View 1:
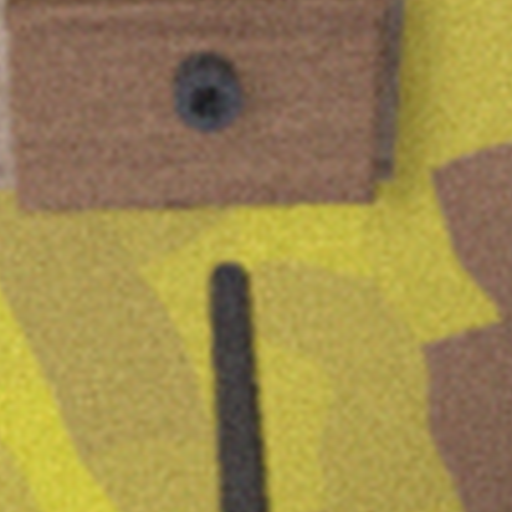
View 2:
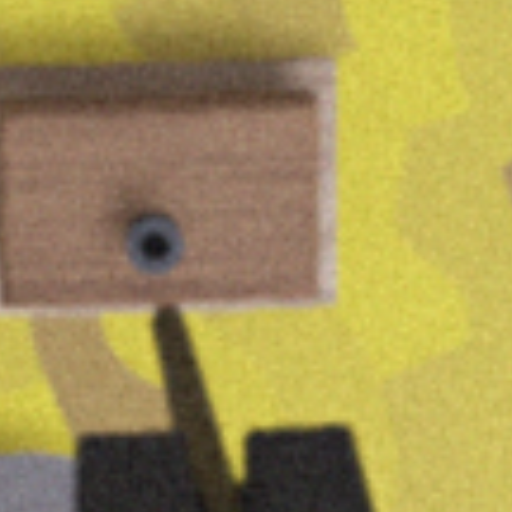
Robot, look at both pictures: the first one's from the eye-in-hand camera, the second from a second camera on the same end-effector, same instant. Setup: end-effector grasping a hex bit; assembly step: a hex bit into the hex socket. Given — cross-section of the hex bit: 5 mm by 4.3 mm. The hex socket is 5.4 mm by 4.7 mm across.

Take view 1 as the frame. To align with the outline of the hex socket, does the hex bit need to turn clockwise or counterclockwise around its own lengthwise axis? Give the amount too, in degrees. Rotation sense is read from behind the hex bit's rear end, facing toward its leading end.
Hard to tell from this view: somewhere between 26° clockwise and 10° counterclockwise. A closer look or another angle would help.

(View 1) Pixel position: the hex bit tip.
(228, 274)

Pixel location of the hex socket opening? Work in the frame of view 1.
(208, 102)

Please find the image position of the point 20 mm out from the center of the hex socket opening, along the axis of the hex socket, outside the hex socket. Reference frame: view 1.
(216, 182)

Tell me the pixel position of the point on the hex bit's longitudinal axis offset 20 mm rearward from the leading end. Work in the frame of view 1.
(236, 386)

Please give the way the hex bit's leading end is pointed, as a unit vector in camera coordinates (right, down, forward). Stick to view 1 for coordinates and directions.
[-0.01, -0.52, 0.85]

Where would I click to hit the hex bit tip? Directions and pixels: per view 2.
(167, 319)

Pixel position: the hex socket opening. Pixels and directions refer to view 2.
(155, 246)

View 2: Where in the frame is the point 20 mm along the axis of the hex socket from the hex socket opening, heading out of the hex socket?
(160, 275)

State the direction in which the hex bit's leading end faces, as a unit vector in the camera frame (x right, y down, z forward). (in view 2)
[-0.04, -0.02, 1.00]

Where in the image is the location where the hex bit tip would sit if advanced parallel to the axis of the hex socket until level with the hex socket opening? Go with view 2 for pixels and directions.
(154, 253)

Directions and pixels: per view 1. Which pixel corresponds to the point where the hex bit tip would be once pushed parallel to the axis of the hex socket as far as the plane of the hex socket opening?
(208, 95)

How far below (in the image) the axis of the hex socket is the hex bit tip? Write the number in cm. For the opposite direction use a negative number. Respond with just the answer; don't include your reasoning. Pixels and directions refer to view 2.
0.1
